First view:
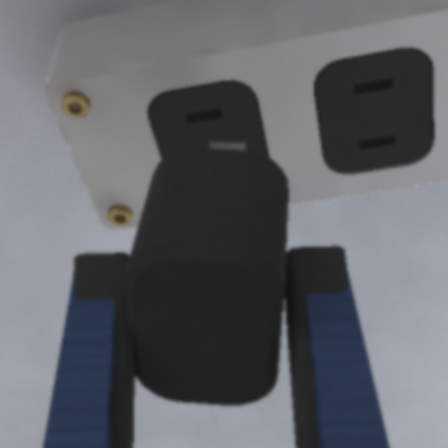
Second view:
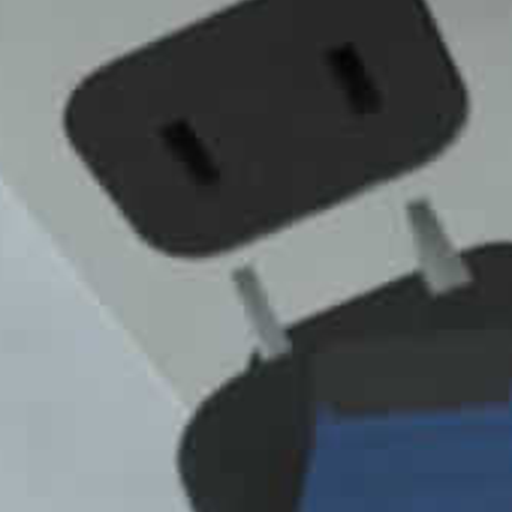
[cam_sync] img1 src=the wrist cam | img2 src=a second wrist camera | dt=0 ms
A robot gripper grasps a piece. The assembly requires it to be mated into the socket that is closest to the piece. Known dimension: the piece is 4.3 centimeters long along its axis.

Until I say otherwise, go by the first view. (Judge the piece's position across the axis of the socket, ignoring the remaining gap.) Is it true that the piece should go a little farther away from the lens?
Yes
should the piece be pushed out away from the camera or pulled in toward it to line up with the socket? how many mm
pushed out away from the camera, 2 mm
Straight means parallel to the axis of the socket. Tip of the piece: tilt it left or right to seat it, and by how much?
Left by 4.3°
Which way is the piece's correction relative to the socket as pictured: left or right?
Left
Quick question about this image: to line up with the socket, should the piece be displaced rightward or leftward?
It should be displaced leftward.
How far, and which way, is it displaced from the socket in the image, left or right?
3 mm right
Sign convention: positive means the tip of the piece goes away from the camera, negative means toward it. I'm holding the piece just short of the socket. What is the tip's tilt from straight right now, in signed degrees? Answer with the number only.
7.3
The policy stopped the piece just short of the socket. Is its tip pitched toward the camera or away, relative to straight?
Its tip is pitched away from the camera.
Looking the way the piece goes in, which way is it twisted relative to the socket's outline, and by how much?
Clockwise, 11.5°
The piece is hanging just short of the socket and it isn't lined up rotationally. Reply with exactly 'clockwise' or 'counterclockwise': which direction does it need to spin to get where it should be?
counterclockwise
